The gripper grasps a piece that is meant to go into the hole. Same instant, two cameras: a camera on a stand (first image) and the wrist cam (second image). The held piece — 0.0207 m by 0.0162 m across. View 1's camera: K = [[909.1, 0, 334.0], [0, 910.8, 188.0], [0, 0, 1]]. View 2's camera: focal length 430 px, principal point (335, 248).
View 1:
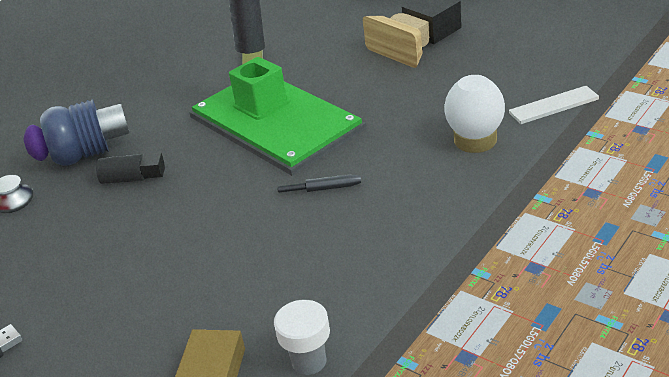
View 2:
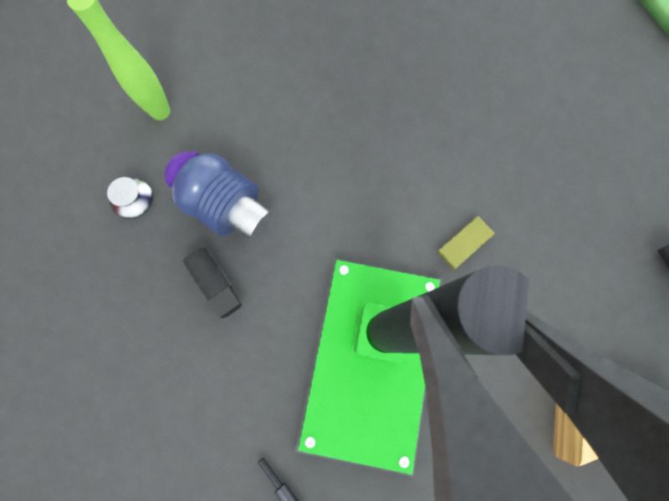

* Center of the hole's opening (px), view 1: (254, 69)
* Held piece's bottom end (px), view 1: (250, 47)
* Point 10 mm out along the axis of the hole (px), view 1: (252, 57)
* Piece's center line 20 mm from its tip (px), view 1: (246, 19)
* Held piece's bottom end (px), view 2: (390, 331)
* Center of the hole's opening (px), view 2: (386, 332)
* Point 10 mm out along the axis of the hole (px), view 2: (388, 331)
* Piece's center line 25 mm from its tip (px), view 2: (404, 328)
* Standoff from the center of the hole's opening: 17.6 mm
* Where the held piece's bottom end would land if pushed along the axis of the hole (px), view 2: (386, 332)
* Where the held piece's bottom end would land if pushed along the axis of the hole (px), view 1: (254, 69)
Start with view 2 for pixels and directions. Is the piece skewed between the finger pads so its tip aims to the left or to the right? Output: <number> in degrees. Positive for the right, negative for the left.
-5
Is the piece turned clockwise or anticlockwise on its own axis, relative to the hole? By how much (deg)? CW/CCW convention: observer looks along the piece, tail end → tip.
Clockwise, 1 degree
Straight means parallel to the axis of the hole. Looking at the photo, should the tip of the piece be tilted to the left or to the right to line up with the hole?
To the right.
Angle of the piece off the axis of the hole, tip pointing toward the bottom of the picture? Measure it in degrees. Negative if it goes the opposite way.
0
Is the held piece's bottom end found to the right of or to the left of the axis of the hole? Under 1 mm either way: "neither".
neither
